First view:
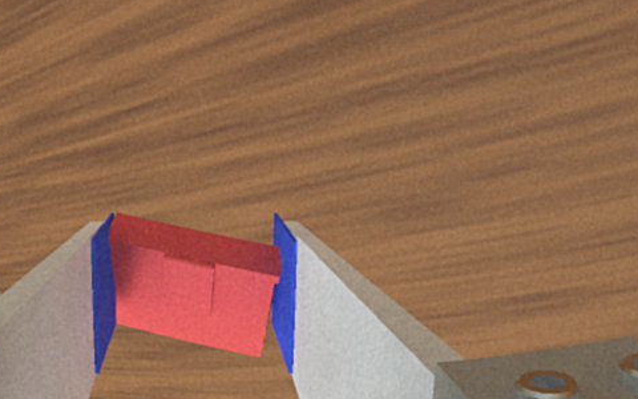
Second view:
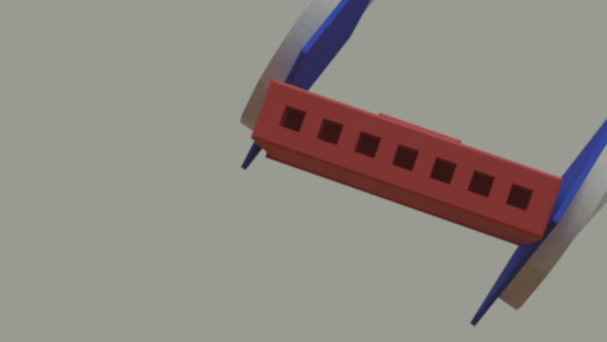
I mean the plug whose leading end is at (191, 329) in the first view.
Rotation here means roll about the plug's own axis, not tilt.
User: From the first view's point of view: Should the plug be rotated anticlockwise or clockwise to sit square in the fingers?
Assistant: anticlockwise
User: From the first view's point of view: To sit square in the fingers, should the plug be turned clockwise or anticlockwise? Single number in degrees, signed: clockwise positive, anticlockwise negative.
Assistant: -15
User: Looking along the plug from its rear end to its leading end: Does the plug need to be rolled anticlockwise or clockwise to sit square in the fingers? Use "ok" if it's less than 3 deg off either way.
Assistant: anticlockwise
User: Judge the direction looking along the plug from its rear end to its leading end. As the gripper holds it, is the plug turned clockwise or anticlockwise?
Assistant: clockwise
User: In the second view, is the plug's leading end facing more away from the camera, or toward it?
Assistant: toward
